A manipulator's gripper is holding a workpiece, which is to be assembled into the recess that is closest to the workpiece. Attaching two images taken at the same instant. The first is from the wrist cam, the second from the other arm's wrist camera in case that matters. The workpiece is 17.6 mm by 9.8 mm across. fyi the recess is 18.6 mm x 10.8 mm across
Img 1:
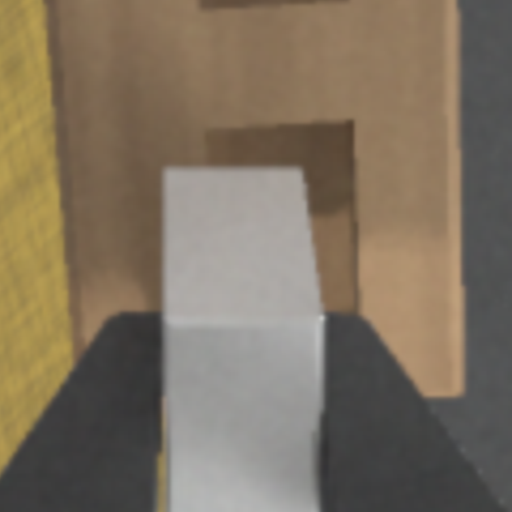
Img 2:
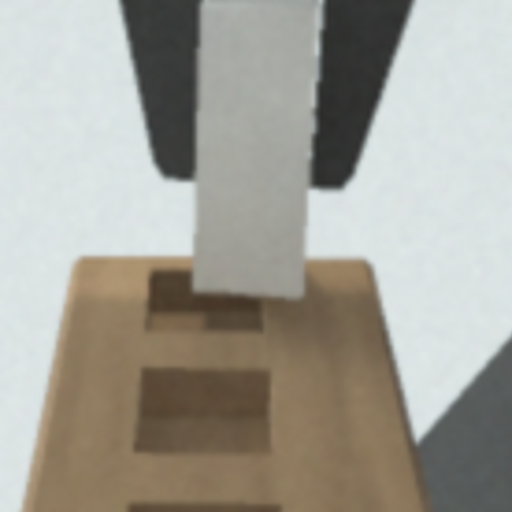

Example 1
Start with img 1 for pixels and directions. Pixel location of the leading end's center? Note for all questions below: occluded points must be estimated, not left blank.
(231, 278)

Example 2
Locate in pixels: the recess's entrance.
(284, 241)

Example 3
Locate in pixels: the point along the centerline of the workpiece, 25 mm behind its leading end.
(242, 439)

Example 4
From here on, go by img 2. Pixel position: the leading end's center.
(251, 267)

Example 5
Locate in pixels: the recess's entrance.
(206, 299)

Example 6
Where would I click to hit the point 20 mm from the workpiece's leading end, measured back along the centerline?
(260, 52)

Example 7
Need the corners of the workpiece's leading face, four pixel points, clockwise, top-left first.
(207, 238), (301, 242), (298, 298), (196, 293)

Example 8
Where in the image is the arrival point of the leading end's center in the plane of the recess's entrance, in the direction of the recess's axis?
(250, 294)

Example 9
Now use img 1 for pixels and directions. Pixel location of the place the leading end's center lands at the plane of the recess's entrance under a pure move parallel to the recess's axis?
(229, 263)

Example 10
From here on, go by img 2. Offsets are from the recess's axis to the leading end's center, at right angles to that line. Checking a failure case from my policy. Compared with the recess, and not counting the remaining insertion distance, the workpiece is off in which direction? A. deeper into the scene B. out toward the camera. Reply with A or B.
A

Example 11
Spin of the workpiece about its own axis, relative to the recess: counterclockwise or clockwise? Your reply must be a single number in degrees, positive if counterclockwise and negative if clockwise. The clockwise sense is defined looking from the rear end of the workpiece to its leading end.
-3

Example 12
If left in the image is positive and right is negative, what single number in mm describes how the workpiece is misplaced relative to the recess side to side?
-4.1 mm

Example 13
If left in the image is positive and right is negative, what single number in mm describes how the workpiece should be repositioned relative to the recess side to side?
+4.1 mm

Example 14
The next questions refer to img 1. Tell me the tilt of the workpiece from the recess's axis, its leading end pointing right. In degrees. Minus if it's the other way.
1

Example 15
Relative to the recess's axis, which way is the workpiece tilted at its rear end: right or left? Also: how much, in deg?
Left, 1 degree

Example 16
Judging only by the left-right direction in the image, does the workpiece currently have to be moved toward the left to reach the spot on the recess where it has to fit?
No

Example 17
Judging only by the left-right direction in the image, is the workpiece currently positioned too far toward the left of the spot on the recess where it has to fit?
Yes
